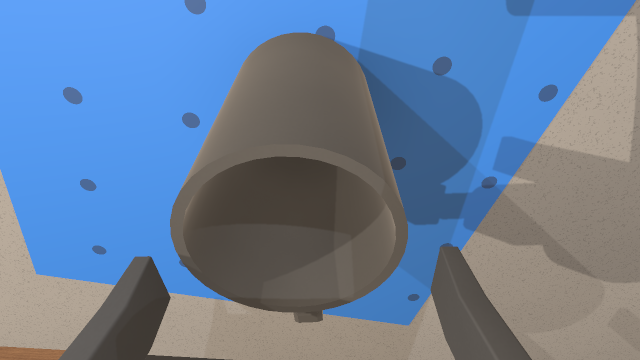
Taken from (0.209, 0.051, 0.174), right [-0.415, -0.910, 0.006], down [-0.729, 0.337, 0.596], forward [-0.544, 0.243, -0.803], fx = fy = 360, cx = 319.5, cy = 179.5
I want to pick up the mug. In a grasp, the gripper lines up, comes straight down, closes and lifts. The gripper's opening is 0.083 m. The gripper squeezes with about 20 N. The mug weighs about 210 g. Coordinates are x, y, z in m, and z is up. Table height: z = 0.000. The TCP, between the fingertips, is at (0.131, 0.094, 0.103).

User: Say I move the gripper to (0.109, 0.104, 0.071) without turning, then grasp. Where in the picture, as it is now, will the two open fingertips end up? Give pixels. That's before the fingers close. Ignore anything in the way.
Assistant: (204, 253) and (403, 246)

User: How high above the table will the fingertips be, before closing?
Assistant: 0.071 m

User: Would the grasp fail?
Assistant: No.
